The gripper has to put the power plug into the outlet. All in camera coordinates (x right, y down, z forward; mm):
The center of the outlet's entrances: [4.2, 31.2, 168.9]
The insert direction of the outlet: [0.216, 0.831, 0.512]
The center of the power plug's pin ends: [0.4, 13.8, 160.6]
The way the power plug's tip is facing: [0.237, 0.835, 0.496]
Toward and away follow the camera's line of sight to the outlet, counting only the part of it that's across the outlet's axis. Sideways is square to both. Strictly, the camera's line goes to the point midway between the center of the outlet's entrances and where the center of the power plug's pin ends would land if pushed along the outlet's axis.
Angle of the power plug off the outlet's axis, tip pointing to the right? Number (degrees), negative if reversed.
1

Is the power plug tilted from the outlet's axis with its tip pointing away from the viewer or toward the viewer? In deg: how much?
1° toward

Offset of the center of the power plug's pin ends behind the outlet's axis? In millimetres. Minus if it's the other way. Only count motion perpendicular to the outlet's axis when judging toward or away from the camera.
1.9

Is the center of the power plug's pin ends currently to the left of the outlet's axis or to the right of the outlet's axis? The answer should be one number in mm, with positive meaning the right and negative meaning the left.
0.8
